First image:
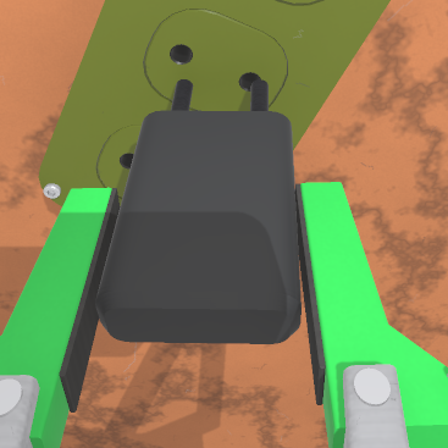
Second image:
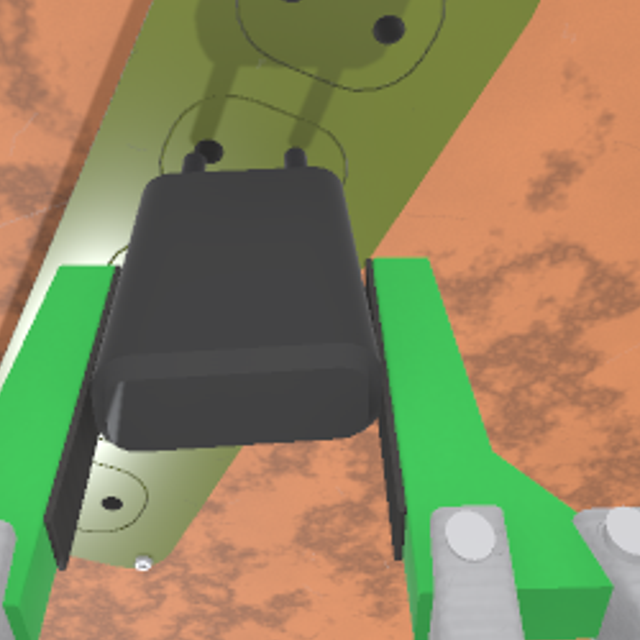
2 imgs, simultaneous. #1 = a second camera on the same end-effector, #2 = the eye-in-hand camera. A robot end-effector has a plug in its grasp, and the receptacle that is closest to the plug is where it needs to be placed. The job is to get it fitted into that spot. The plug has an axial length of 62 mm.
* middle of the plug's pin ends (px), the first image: (222, 84)
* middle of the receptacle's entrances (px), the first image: (216, 68)
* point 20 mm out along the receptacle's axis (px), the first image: (213, 114)
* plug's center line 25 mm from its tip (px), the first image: (214, 158)
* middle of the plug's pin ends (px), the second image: (245, 158)
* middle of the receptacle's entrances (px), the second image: (254, 168)
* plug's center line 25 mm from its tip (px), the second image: (243, 231)
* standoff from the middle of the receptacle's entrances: 1.8 mm
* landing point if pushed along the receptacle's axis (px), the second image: (245, 153)
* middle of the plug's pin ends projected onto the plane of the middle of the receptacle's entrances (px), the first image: (222, 80)

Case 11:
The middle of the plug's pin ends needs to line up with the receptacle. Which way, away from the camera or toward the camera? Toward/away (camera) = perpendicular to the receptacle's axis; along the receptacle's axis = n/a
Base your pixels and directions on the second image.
away

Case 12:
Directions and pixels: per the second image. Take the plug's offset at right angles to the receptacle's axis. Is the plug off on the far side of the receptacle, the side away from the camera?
No

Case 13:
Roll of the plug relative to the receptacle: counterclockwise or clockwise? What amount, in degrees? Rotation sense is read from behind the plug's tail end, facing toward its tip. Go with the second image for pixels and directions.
26° counterclockwise

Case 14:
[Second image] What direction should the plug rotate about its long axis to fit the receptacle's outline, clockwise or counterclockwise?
clockwise

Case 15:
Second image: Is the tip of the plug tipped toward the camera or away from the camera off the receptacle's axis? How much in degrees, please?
7° away

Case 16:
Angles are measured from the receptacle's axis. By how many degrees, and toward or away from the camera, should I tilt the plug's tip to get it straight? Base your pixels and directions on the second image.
7 degrees, toward the camera.

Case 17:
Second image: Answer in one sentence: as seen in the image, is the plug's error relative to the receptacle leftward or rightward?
Its error is leftward.

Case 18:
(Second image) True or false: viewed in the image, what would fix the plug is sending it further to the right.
True

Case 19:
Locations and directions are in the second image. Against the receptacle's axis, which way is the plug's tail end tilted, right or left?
right

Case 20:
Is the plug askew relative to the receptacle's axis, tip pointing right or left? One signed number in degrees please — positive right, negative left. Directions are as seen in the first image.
2

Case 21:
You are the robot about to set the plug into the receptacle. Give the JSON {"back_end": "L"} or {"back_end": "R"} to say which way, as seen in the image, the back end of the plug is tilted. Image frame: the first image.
{"back_end": "L"}

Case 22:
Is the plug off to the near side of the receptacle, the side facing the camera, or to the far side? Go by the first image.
far
